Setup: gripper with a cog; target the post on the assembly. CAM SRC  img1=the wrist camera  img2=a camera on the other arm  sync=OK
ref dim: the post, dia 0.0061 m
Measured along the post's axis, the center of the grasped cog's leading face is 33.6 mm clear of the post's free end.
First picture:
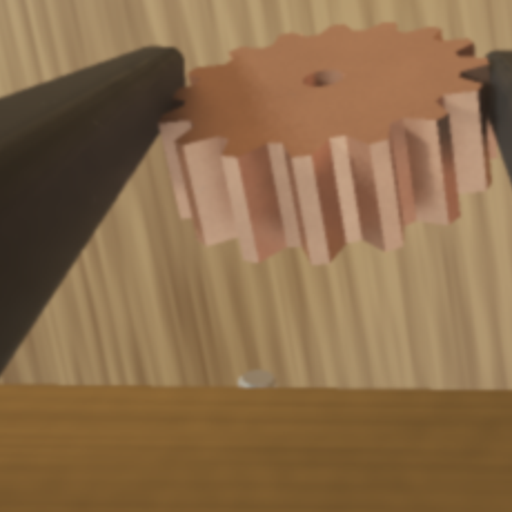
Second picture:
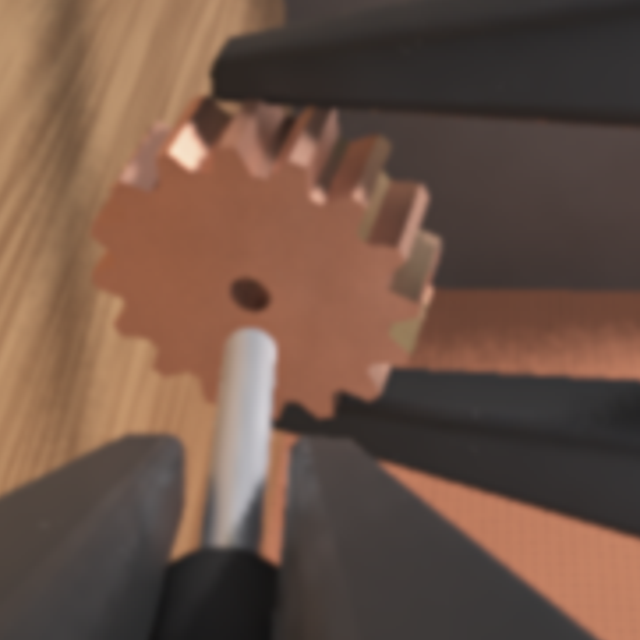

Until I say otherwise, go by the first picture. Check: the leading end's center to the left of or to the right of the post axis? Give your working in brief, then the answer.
Leading end at (338, 168), post at (257, 377)
Gap along the axis ≈ 33.6 mm
Pushed straight on, it lands at (327, 374)
Its miss has a component of 69.9 px to the right
Scale that way ≈ 6.29 px/mm
Offset = 69.9 / 6.29 = 11.1 mm
Answer: Right
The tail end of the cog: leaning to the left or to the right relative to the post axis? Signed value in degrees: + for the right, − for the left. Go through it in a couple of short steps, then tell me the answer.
Leading end at (338, 168)
10 mm back along its center line: (328, 111)
If it were straight, that would be at (341, 106)
The difference has a component of 12.9 px to the left
At about 6.42 px/mm, that's 12.9 / 6.42 = 2.0 mm
Its tail end leans asin(2.0 / 10) = 12° that way, so its leading end points to the right
Answer: -12
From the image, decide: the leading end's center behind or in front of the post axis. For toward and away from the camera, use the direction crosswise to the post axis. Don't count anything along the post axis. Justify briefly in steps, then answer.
The first picture: leading end at (338, 168), post at (257, 377)
The second picture: leading end at (250, 295), post at (250, 348)
Let g be the gap along the axis, d the offset away from the first picture's camera, and s the offset to the right in the first picture
s ≈ 11.1 mm
In the first picture it looks 30.1 mm out along the axis: 0.88 g + 0.47 d - 0.02 s = 30.1
In the second picture it looks -0.8 mm across the axis (right is positive): -1.0 d + 0.05 s = -0.8
Solving: g = 33.7 mm, d = 1.4 mm
Answer: Behind
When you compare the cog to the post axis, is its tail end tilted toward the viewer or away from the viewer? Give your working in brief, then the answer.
If it were straight, the cog would be seen about 76° from end-on
It's seen about 62° from end-on
Its tail end leans 76 - 62 = 14° toward the viewer, so its leading end points away from the viewer
Answer: Toward
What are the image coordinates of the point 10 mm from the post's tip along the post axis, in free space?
(260, 316)
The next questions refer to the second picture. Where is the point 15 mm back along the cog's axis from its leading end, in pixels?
(278, 234)
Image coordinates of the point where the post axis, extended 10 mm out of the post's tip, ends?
(254, 307)
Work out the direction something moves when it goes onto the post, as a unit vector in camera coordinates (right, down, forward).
[-0.02, 0.55, -0.84]
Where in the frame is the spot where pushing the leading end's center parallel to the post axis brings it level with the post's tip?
(235, 424)
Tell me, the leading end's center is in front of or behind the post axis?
Behind
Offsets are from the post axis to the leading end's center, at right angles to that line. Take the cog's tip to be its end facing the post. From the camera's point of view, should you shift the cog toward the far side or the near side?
The near side
